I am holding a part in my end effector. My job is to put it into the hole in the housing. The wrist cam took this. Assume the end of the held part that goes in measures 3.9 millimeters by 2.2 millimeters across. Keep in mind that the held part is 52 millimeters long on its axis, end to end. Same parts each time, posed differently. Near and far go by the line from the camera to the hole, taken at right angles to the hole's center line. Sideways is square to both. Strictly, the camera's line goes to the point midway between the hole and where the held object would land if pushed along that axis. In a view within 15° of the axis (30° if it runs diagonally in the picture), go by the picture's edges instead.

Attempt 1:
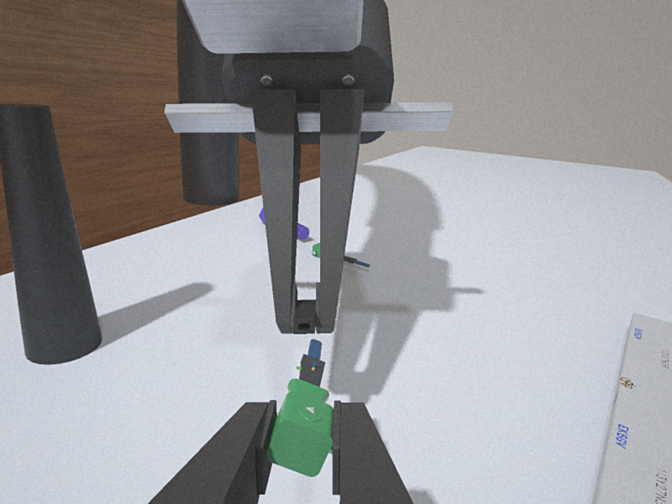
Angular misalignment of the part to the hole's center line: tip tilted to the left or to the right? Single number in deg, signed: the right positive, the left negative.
2
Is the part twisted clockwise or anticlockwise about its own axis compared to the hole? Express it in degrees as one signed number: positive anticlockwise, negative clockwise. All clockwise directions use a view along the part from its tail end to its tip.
-24
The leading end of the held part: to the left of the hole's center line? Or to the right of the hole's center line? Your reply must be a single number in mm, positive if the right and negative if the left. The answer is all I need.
4.4
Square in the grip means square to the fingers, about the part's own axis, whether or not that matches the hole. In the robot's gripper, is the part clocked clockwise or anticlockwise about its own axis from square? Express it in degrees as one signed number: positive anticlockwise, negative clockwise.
-22
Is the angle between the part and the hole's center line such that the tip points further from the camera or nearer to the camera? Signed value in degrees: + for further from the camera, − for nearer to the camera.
0
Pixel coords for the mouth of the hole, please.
[304, 326]

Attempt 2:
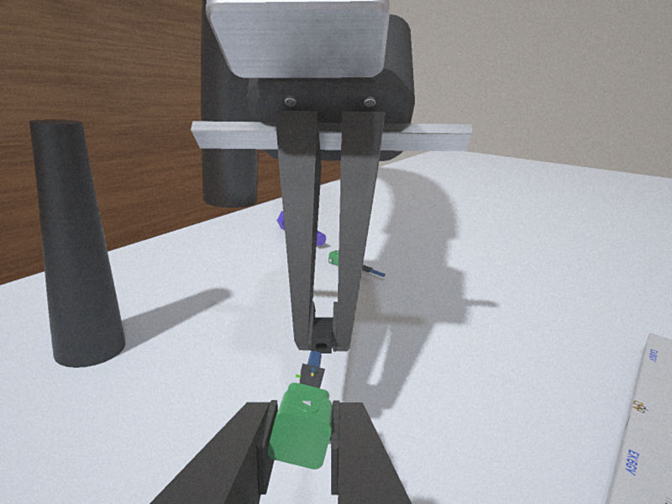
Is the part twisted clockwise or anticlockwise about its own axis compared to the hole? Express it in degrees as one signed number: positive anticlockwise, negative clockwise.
-14
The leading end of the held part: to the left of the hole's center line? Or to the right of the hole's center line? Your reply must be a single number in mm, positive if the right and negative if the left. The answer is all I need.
-1.5
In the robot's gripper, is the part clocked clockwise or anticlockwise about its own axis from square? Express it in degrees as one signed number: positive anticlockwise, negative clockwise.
-14
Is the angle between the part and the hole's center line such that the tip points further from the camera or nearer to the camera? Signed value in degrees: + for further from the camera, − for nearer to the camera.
6
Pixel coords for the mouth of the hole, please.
[321, 346]

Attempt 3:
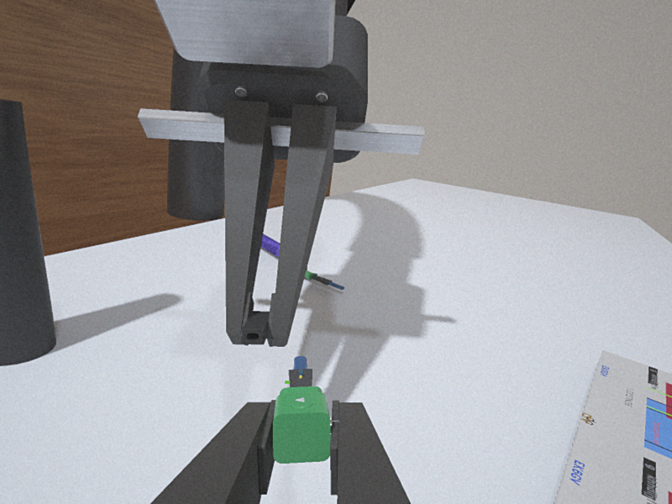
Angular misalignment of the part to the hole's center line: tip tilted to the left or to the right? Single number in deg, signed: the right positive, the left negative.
-2
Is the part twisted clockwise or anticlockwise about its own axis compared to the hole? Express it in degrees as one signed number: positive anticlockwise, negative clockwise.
3
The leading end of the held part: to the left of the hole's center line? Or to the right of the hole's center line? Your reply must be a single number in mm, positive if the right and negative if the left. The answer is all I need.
16.5
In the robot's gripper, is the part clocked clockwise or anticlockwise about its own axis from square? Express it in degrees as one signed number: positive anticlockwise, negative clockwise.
0
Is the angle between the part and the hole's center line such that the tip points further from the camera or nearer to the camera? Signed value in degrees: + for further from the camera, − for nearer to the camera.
5
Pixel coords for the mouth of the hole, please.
[252, 336]

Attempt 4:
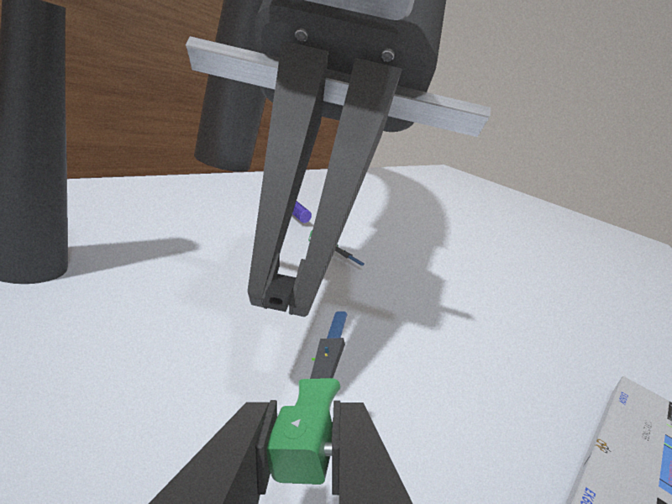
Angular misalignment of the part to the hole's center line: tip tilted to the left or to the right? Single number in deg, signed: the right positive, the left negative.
5
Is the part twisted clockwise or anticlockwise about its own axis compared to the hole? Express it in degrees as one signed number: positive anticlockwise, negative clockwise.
21
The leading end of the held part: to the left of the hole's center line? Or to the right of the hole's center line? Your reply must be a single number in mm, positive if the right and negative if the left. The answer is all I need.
19.8
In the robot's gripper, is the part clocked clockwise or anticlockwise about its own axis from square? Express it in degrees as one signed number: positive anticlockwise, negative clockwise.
11
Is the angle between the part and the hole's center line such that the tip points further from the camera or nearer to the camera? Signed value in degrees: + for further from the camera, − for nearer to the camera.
-18
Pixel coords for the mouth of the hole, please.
[275, 301]

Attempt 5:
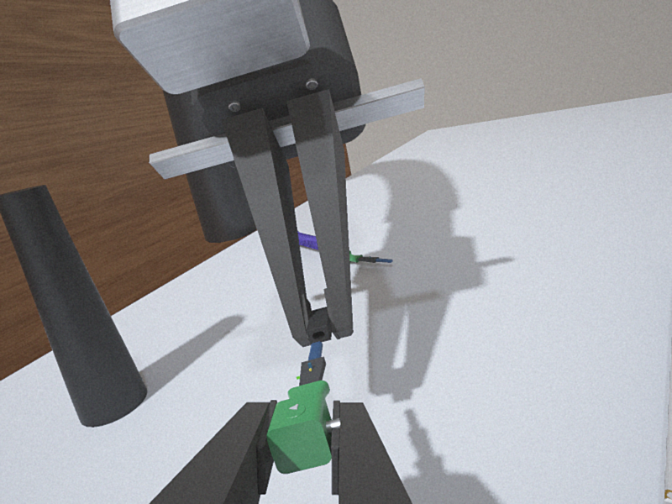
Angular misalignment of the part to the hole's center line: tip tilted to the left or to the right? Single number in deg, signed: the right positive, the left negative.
0
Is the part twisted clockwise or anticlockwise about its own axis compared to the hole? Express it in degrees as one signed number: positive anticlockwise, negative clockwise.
0
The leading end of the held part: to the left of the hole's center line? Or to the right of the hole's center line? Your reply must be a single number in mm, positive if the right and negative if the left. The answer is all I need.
0.0
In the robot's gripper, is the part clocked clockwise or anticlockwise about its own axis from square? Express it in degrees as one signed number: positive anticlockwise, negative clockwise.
16
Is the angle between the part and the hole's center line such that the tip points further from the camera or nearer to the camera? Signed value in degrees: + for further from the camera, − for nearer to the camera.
0
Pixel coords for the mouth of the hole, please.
[318, 335]

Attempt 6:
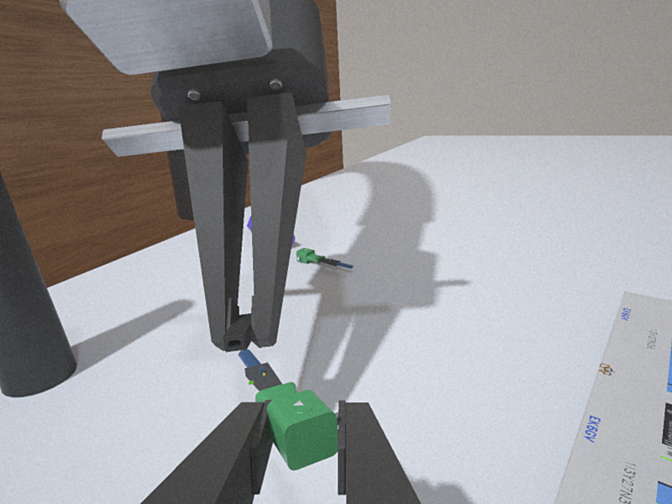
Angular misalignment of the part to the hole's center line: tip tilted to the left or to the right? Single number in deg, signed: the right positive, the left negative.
-22
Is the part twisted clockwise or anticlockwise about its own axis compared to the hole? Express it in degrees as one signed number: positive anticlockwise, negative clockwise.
-3
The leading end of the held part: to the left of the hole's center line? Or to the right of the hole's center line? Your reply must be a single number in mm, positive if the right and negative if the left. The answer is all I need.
4.2
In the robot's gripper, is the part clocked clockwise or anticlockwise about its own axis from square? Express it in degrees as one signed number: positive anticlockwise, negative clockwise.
5
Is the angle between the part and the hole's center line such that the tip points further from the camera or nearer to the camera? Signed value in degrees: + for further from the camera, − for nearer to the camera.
17
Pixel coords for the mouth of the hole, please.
[234, 343]

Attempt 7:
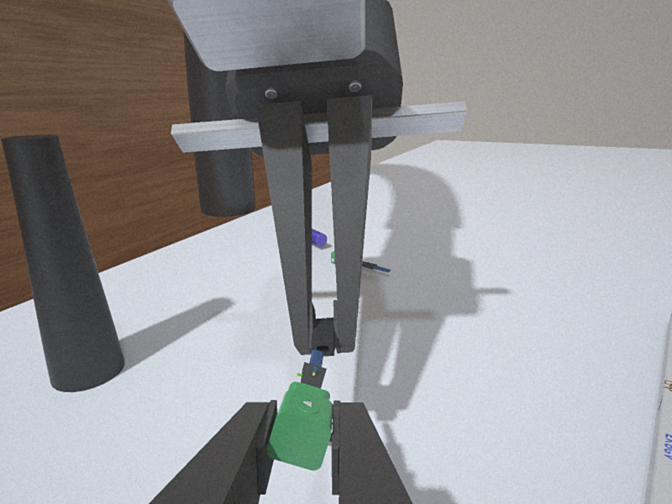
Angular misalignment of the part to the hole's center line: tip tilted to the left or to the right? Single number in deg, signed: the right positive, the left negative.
1
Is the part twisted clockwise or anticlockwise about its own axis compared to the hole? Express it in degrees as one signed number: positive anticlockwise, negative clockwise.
-21
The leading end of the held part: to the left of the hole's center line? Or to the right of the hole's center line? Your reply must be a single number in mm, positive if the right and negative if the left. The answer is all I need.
-1.4
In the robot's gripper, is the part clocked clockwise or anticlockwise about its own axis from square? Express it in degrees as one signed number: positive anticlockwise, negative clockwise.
-16
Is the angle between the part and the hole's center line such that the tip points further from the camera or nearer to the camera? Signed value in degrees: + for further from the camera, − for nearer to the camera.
5
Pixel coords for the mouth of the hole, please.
[322, 349]
